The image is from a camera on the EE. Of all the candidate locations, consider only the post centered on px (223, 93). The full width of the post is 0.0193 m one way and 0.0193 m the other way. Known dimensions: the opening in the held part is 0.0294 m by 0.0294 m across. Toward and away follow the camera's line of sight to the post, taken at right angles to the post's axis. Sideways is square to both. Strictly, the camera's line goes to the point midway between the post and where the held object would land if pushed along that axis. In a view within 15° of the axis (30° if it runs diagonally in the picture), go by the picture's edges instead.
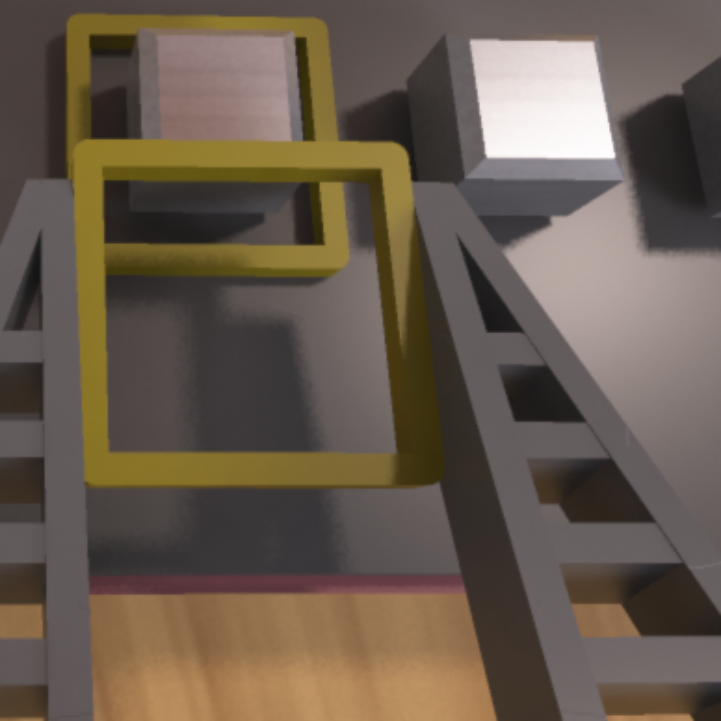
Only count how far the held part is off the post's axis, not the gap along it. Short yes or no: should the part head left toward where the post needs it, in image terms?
Yes
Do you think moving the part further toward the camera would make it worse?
Yes
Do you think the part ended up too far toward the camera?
Yes
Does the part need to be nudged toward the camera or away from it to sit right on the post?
Away from it
